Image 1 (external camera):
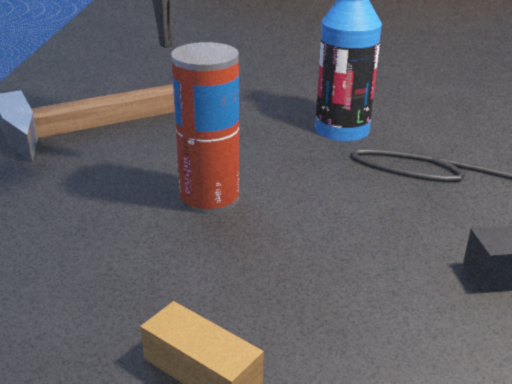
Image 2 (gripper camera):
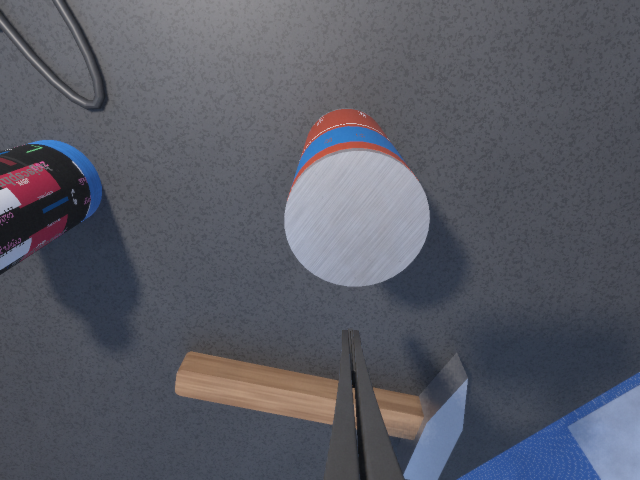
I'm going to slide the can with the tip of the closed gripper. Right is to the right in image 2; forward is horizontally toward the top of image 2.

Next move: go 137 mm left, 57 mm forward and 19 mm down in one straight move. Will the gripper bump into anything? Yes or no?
No
